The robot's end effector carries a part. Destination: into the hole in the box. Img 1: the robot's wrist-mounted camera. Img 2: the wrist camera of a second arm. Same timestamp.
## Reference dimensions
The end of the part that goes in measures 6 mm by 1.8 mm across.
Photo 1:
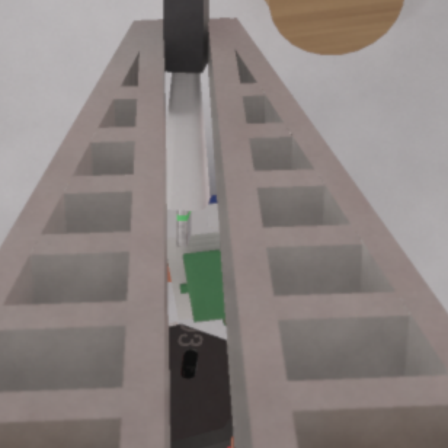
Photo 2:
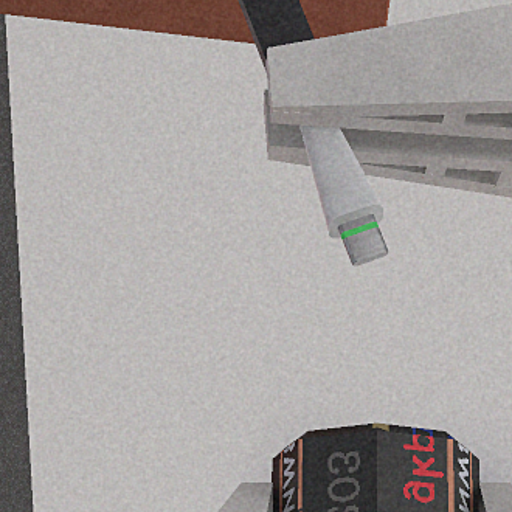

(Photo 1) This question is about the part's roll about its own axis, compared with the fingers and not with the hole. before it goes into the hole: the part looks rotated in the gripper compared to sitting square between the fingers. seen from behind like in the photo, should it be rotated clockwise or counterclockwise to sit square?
counterclockwise
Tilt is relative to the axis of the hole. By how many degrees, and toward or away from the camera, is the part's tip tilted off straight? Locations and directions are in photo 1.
20.1 degrees, toward the camera.
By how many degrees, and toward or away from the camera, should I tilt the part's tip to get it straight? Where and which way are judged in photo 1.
20.1 degrees, away from the camera.
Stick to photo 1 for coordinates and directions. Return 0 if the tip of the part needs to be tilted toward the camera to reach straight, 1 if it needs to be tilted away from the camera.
1
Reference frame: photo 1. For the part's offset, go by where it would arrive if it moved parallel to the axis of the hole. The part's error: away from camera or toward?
Toward the camera.
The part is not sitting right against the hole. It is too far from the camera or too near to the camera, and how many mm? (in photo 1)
Too near to the camera, by 3.4 mm.
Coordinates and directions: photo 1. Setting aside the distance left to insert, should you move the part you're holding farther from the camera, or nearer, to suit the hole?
Farther
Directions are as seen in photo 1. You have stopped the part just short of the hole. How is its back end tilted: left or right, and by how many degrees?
Right, 2.8°
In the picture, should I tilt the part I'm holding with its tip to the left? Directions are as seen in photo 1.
No
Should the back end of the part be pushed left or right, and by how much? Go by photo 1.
Left, 2.8°
